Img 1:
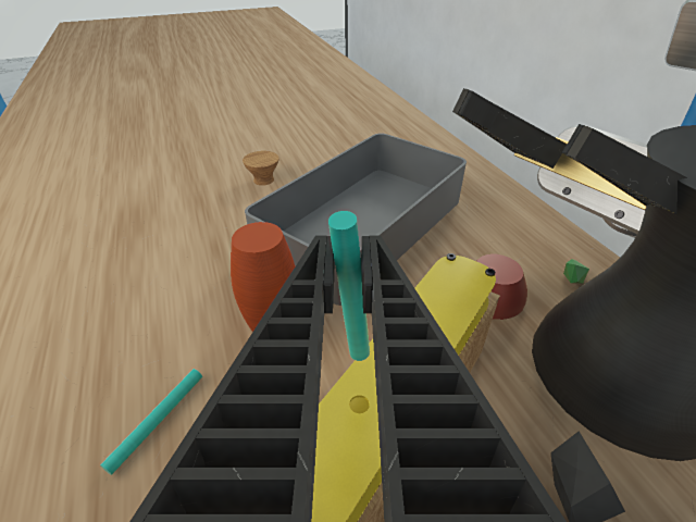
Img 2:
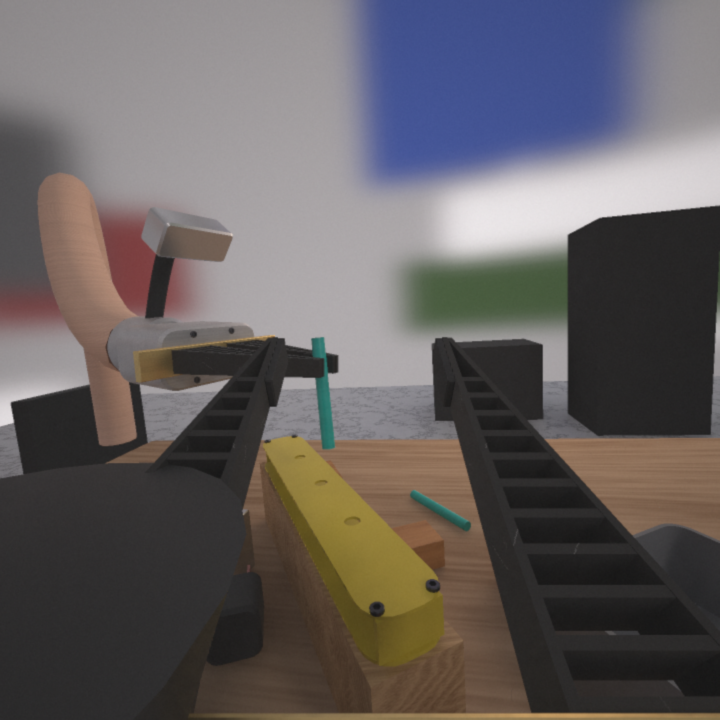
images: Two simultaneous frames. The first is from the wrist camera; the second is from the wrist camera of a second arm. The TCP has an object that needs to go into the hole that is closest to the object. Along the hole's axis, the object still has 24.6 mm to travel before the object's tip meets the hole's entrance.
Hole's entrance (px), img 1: (359, 404)
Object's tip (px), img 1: (359, 352)
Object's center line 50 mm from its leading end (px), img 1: (348, 267)
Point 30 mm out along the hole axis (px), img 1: (360, 361)
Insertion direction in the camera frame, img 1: [0.00, 0.76, 0.65]
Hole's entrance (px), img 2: (321, 482)
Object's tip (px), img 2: (328, 448)
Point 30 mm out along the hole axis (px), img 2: (317, 438)
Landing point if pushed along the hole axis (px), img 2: (331, 485)
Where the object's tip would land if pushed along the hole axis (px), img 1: (358, 386)

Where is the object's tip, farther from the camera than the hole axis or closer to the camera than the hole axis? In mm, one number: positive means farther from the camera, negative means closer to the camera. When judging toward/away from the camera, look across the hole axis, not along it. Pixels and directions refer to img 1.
8.5

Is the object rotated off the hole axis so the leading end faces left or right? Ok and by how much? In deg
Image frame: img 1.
Right, 4.8 degrees

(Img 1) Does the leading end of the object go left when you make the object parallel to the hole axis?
Yes

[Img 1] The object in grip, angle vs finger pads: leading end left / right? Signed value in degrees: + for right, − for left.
5.2

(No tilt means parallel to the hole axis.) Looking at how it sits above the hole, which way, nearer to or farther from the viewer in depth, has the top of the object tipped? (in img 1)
Toward the viewer

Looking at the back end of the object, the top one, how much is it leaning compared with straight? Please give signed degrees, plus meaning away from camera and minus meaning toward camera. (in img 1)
-5.6°
